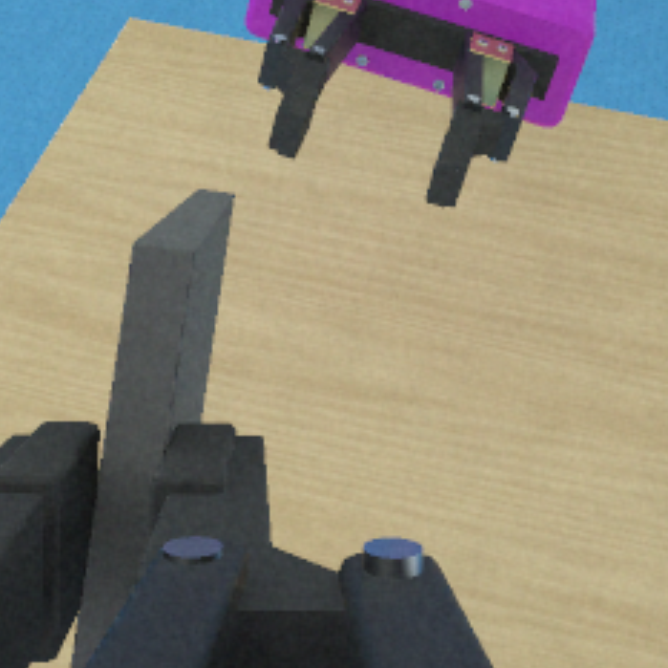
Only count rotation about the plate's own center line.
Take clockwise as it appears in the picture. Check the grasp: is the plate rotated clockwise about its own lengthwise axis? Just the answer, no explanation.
yes
